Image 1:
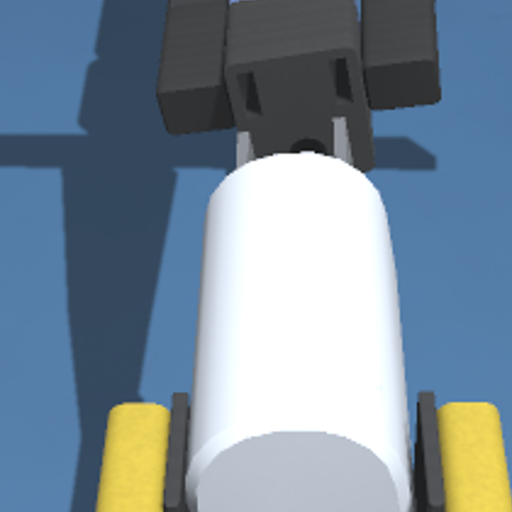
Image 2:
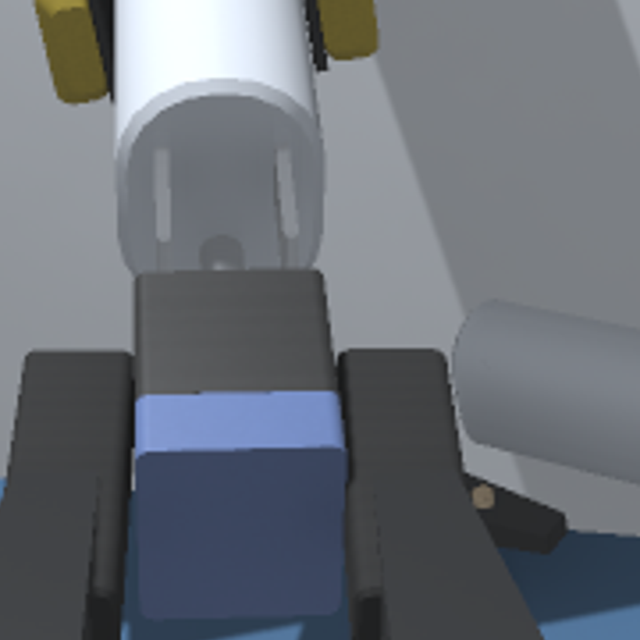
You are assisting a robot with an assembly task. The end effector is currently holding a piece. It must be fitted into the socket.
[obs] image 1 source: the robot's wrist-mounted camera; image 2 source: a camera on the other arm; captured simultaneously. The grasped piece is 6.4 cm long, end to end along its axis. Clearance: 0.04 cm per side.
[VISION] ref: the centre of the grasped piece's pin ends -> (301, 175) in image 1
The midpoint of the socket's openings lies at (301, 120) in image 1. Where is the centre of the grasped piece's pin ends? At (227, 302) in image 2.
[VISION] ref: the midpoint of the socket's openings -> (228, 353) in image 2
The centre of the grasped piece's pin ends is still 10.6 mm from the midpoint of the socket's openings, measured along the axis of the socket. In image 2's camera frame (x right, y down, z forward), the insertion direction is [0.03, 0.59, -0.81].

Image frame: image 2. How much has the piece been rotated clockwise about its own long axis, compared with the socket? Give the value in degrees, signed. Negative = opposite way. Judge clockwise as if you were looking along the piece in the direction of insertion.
0.0

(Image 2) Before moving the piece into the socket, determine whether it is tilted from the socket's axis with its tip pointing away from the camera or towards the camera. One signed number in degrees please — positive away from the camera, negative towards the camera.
0.0

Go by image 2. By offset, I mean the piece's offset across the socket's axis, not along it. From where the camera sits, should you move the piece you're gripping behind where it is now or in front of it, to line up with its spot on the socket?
In front

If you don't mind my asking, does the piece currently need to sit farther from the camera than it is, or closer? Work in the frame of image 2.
closer
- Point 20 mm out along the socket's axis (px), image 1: (301, 203)
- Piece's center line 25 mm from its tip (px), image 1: (302, 291)
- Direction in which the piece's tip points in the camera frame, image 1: [0.01, -0.64, 0.76]
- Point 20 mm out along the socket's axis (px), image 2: (220, 232)
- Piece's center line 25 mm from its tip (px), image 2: (218, 163)
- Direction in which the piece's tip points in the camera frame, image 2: [0.03, 0.59, -0.81]
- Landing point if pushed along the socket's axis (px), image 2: (232, 368)
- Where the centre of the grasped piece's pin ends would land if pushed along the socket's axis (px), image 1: (301, 132)

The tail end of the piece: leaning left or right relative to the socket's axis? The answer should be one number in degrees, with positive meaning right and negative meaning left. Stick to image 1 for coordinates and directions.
0.1
